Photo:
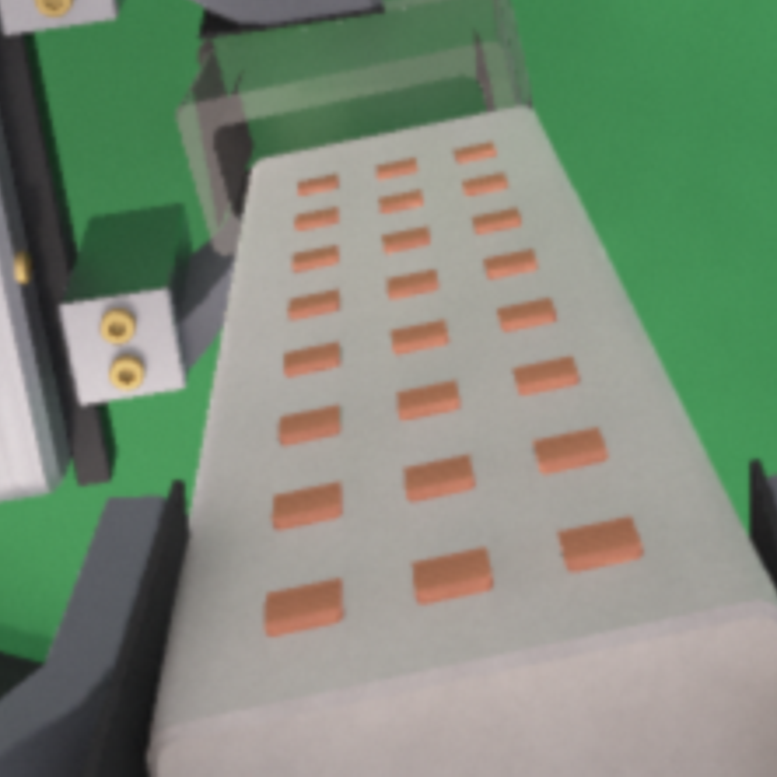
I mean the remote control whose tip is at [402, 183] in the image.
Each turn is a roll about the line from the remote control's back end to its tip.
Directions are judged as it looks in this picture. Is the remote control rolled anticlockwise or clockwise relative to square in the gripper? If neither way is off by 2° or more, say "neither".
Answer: anticlockwise
